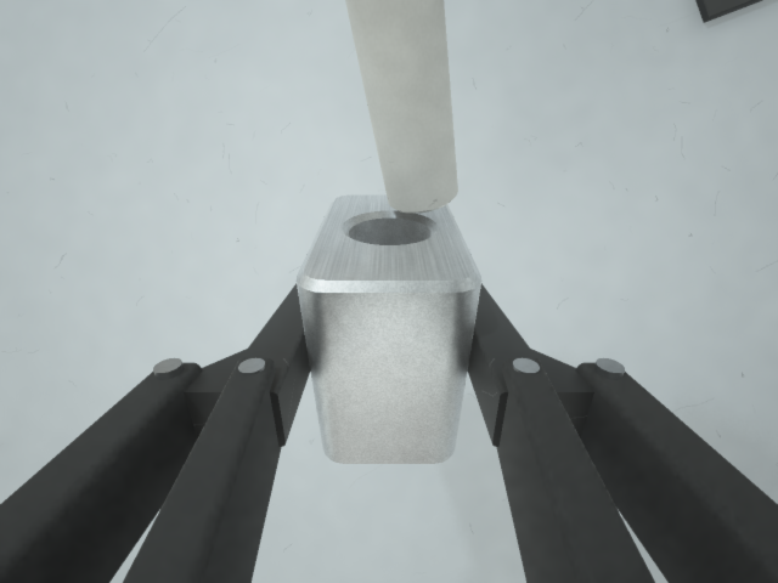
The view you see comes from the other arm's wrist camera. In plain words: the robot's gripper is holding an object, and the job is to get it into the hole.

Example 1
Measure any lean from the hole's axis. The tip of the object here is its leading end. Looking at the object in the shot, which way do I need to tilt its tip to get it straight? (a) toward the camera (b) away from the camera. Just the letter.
a
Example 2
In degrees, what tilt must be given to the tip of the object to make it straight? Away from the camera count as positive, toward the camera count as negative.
-8.6°
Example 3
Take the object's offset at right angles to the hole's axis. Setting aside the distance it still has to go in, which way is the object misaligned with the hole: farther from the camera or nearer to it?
Farther
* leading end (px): (422, 197)
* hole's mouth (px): (389, 226)
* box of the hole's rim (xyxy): [348, 212, 431, 242]
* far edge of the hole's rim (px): (391, 212)
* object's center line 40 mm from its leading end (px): (398, 28)
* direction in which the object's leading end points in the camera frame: [0.19, 0.76, 0.62]
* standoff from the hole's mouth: 4.4 mm
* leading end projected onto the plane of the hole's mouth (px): (422, 212)
